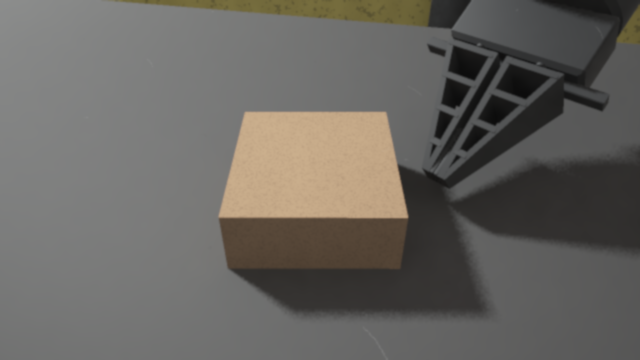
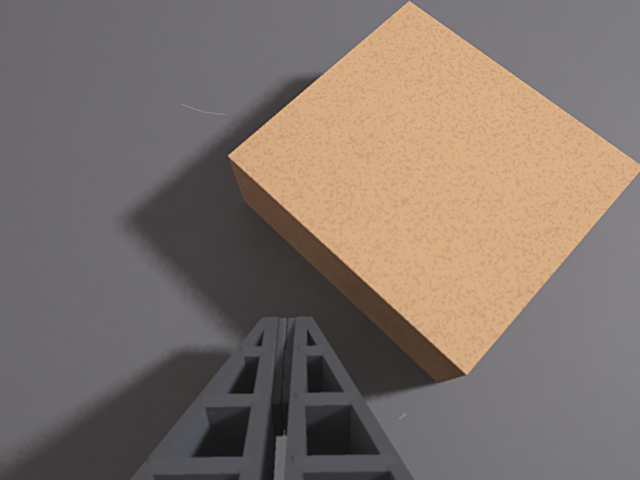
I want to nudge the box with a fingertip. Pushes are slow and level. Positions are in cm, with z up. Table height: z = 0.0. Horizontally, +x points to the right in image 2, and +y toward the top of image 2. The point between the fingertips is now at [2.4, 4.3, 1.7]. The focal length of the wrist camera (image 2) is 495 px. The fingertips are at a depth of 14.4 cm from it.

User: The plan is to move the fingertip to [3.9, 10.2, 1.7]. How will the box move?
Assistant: It slides, and turns clockwise by about 30° (seen from above).
